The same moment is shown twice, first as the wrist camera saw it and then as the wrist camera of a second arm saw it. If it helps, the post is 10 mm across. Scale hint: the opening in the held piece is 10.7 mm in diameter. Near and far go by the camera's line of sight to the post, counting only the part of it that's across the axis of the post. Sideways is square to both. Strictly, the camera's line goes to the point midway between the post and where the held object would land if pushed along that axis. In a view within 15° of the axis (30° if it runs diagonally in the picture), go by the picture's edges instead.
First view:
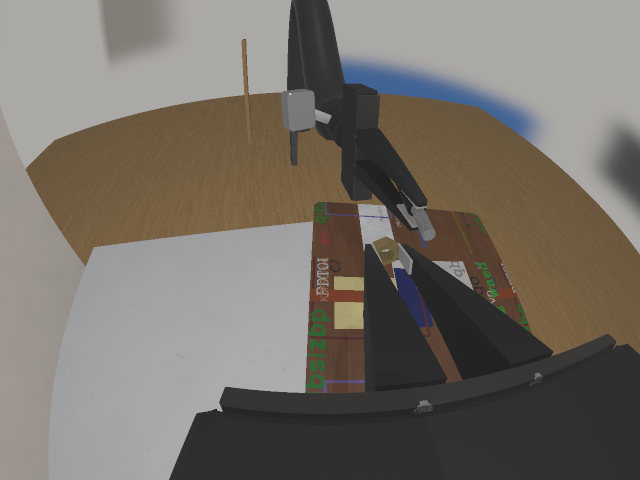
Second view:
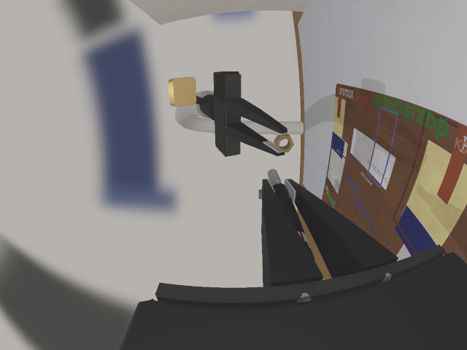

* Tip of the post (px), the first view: [429, 235]
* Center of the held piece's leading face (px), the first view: [383, 246]
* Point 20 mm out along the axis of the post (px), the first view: [438, 256]
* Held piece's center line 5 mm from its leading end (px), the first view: [385, 251]
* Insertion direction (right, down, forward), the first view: [0.01, -0.64, 0.77]
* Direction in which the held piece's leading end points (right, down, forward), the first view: [0.01, -0.64, 0.77]
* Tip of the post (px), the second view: [272, 173]
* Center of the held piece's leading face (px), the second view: [284, 144]
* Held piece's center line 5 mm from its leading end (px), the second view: [283, 142]
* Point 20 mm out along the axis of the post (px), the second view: [269, 164]
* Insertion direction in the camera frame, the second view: [0.00, 0.48, -0.88]
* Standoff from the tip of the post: 0.01 cm
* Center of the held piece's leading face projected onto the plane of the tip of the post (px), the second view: [284, 144]
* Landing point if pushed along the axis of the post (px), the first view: [383, 246]
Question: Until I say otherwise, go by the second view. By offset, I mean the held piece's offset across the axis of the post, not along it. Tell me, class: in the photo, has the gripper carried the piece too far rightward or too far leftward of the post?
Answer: It has carried it too far rightward.
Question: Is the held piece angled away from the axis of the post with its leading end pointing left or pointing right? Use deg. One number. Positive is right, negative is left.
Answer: 0
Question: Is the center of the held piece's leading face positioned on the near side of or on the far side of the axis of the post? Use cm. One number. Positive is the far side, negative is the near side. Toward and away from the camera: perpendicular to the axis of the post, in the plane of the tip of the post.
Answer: -2.18
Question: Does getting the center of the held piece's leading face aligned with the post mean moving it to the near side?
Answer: No
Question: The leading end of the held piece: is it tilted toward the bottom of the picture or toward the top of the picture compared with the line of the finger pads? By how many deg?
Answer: Can't tell exactly from this view: somewhere between 3 degrees up and 24 degrees down. A closer look or another angle would help.
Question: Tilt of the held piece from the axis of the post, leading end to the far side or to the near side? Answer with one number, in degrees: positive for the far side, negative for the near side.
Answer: 0
